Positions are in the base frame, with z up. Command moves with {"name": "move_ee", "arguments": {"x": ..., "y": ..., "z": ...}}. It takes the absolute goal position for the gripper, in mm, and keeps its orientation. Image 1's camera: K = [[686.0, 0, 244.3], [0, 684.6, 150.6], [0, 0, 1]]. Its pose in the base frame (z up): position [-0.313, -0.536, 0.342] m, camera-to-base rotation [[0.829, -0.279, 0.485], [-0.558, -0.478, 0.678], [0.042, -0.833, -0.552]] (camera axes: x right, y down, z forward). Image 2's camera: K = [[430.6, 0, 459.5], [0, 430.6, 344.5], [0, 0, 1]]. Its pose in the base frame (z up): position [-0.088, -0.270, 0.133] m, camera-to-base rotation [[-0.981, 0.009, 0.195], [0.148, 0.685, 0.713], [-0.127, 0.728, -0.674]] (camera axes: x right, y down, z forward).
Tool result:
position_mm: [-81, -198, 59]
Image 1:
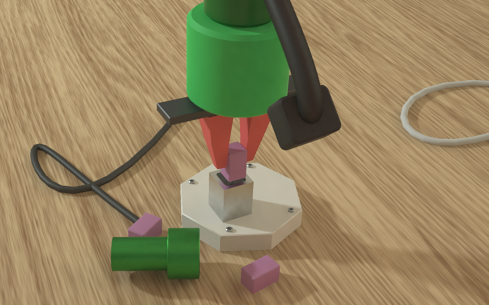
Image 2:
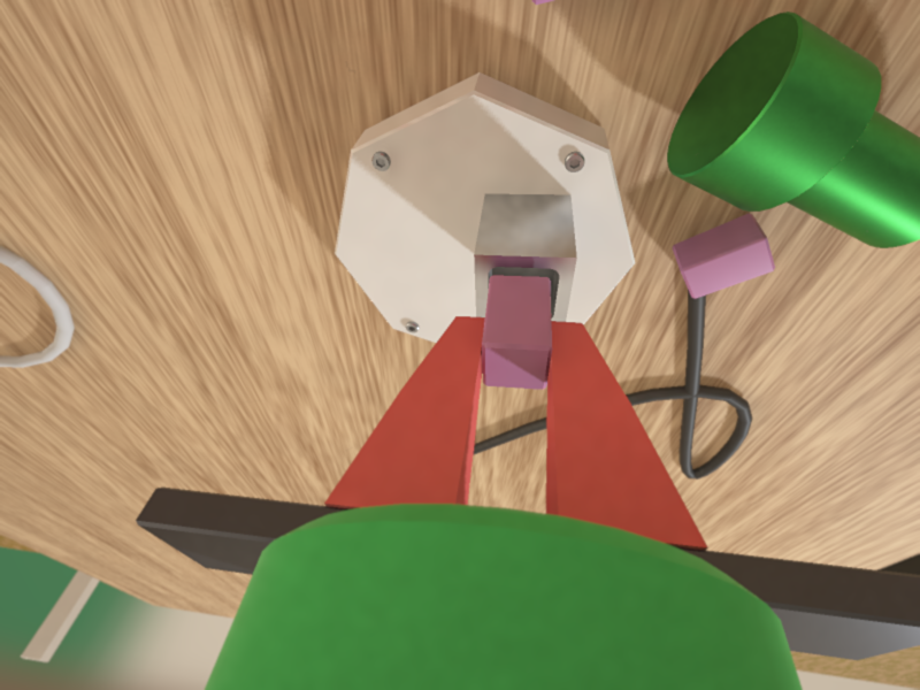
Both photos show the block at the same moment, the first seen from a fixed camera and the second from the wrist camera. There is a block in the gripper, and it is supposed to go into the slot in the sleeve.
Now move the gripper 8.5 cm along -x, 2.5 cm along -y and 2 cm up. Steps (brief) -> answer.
Now at [-81, -198, 59]
Move by [-85, -25, 20]
x: -81 - 85 = -166
y: -198 - 25 = -223
z: 59 + 20 = 79
=> {"name": "move_ee", "arguments": {"x": -166, "y": -223, "z": 79}}
